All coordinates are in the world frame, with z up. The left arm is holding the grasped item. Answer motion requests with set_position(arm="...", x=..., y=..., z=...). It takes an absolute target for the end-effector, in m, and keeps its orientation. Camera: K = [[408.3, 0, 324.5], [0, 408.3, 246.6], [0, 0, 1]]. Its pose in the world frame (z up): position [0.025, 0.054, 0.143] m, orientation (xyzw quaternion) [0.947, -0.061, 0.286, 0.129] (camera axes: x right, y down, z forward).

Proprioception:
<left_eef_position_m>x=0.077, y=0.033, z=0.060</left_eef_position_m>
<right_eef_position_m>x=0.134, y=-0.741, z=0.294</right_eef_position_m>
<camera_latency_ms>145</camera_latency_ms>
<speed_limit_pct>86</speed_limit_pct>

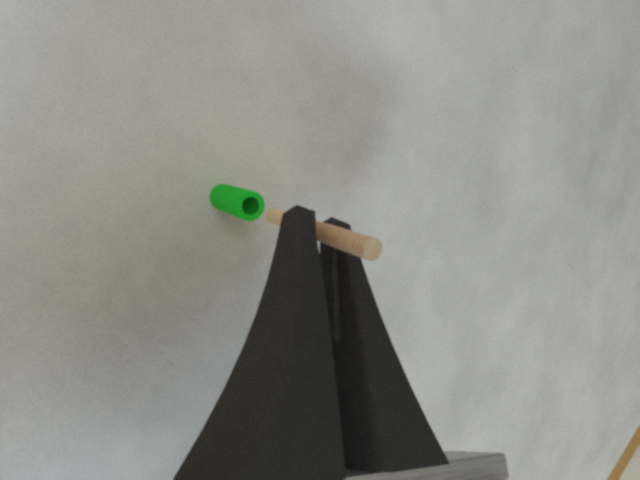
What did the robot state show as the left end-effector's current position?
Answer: x=0.077, y=0.033, z=0.060

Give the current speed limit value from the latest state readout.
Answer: 86%

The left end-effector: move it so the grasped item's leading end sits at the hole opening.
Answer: set_position(arm="left", x=0.075, y=0.035, z=0.050)
